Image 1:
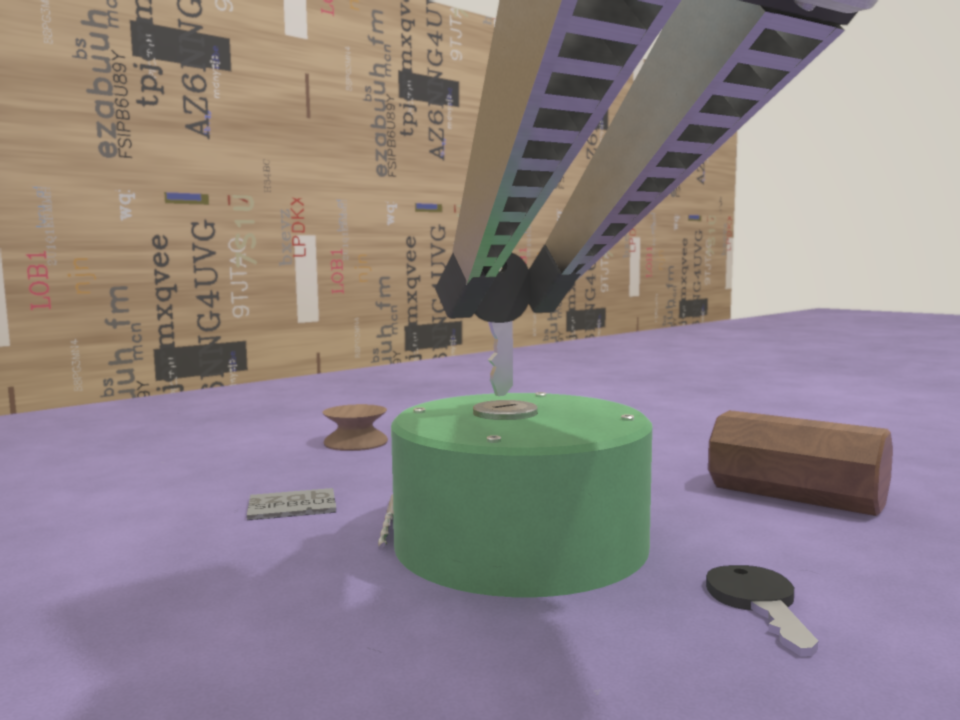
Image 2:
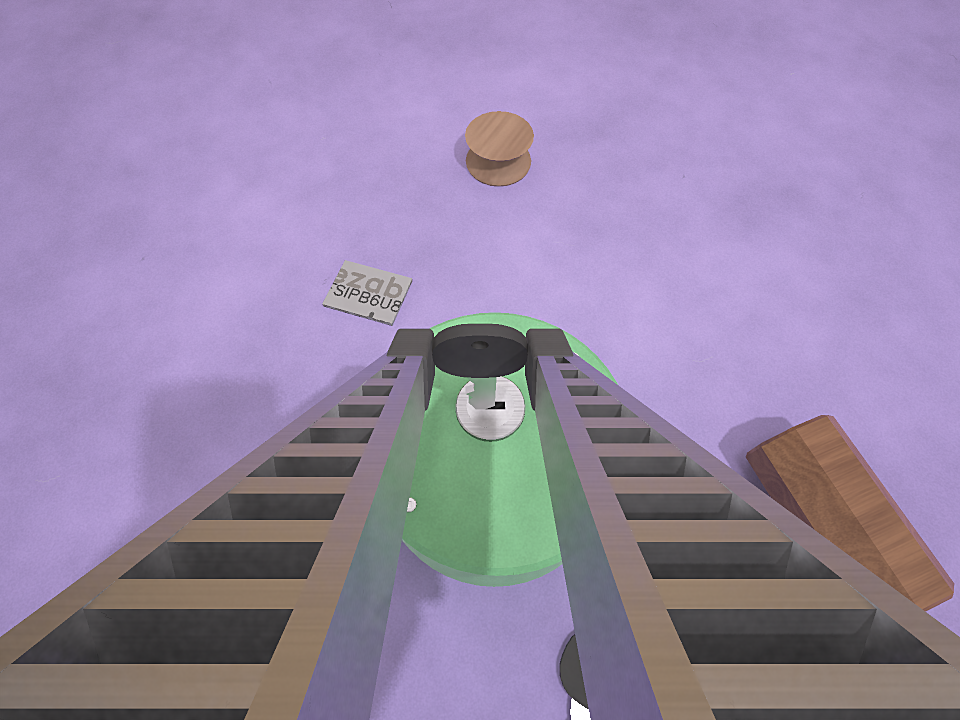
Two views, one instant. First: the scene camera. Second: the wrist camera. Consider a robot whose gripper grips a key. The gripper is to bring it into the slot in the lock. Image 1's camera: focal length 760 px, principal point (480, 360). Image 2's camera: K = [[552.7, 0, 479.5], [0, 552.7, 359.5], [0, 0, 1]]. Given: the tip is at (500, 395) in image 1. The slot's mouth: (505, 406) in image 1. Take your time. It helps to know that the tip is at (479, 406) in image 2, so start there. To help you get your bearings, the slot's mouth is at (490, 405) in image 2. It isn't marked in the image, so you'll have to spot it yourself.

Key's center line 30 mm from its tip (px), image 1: (499, 303)
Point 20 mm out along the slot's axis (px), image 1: (504, 346)
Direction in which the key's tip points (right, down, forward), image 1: [0.01, 0.99, 0.14]
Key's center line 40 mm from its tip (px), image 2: (479, 343)
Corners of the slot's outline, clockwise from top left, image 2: (475, 401), (505, 401), (505, 409), (475, 409)
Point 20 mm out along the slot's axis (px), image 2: (491, 378)
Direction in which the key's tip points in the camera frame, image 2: [0.00, 0.44, 0.90]
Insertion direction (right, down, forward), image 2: [0.00, 0.44, 0.90]
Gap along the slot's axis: 4.2 mm
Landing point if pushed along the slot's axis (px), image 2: (479, 411)
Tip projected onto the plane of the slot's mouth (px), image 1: (500, 408)
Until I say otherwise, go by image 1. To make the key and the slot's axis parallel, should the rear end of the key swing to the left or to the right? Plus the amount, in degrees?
0 degrees
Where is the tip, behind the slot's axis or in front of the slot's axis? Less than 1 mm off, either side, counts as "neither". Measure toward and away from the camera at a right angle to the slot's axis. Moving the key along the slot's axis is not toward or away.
In front
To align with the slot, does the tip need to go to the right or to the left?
Right
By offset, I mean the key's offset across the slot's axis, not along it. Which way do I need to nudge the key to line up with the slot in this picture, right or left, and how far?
Right, 1.6 mm
